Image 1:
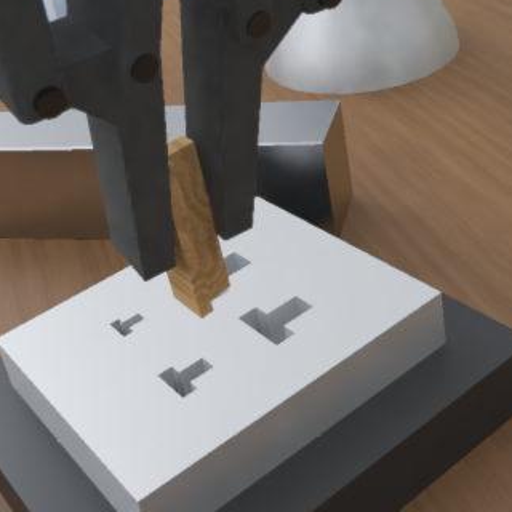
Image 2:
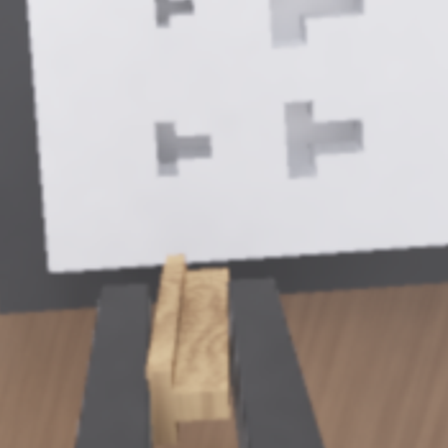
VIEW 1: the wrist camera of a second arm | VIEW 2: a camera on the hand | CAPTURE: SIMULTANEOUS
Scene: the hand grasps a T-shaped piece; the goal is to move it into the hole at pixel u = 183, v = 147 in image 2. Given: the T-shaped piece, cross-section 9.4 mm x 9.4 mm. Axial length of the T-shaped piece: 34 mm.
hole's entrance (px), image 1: [189, 374]
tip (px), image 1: [206, 295]
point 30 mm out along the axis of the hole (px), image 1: [160, 262]
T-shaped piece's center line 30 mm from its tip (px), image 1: [171, 168]
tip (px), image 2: [198, 281]
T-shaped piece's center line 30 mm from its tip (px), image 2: [190, 388]
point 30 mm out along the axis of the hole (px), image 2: [185, 195]
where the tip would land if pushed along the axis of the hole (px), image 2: [195, 223]
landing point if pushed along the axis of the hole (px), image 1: [232, 403]
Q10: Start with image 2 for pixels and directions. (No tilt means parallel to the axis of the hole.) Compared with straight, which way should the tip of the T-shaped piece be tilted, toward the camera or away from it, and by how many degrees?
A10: Away from the camera, 3°
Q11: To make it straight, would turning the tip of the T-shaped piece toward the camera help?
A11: No
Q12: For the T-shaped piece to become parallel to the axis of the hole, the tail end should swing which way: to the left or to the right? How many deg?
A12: right, 3°
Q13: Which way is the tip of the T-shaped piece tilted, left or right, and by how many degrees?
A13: Right, 3 degrees
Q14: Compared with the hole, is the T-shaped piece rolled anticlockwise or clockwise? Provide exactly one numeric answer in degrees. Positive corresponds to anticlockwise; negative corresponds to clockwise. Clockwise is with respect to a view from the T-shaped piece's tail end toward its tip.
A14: 1
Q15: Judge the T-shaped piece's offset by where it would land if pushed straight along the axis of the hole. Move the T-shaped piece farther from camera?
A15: No
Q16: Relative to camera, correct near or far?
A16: Near
